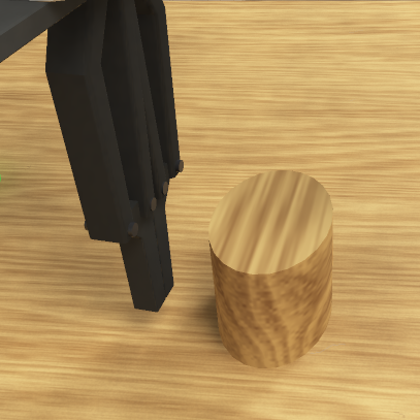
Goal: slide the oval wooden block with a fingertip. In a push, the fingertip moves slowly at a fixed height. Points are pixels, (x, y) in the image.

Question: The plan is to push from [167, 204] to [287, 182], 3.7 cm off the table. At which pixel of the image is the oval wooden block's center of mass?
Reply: [273, 264]

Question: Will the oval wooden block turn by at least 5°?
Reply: Yes
